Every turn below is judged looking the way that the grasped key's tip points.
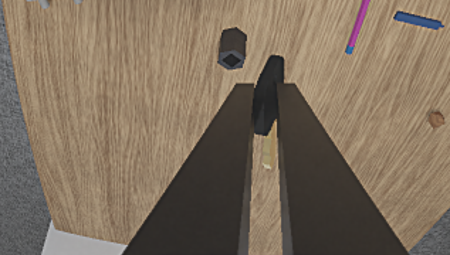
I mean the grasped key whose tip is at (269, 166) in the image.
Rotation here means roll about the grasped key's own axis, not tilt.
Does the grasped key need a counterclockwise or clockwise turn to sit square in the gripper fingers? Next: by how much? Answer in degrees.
17° counterclockwise
